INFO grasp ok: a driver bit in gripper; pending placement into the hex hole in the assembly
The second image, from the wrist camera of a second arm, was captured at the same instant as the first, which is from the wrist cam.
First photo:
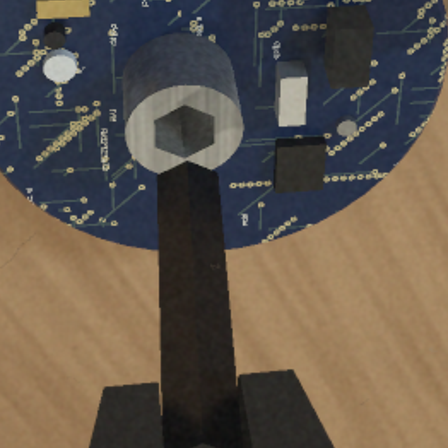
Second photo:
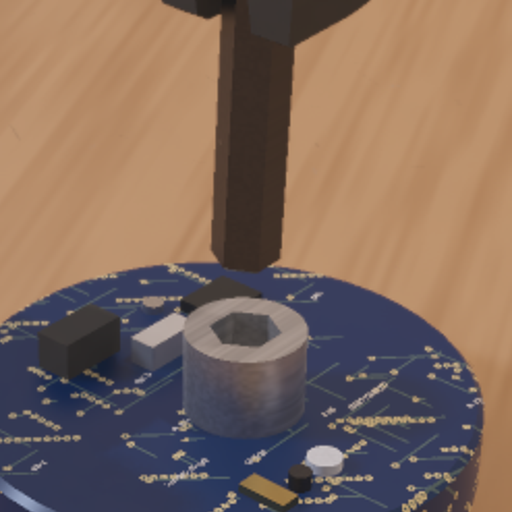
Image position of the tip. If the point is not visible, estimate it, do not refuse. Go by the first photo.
x=187, y=184

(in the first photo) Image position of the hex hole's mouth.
x=184, y=132

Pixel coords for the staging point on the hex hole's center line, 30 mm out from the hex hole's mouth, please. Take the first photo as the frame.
x=206, y=300

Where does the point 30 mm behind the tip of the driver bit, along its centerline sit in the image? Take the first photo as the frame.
x=198, y=376

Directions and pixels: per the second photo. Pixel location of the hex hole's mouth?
x=245, y=329

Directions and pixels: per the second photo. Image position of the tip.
x=245, y=258

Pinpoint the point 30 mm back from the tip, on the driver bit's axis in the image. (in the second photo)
x=257, y=49

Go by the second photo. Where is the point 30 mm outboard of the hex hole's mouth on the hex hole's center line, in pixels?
x=250, y=126

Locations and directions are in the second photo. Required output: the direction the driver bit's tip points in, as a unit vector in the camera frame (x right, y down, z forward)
[-0.05, 0.80, 0.60]

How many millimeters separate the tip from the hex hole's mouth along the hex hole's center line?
12 mm

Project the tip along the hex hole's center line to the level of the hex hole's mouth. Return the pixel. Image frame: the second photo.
x=243, y=334

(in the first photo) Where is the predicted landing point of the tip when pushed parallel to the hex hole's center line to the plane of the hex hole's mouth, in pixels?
x=180, y=126

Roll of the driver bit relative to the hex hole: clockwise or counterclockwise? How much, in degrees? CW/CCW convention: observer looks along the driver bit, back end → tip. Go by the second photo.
Counterclockwise, 1 degree

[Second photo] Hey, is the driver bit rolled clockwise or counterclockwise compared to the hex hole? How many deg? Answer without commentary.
Counterclockwise, 1 degree

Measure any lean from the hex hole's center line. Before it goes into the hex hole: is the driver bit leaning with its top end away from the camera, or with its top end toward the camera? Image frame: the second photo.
toward

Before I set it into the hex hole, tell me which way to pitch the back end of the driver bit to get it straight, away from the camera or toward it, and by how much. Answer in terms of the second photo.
Away from the camera by 2°

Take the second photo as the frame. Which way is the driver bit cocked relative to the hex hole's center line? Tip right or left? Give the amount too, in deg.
Left, 2 degrees

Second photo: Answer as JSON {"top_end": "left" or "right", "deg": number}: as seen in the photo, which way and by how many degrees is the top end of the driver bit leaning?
{"top_end": "right", "deg": 2}

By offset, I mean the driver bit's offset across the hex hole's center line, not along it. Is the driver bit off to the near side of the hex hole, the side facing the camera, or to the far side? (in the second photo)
near

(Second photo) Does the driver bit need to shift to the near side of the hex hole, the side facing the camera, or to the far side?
far
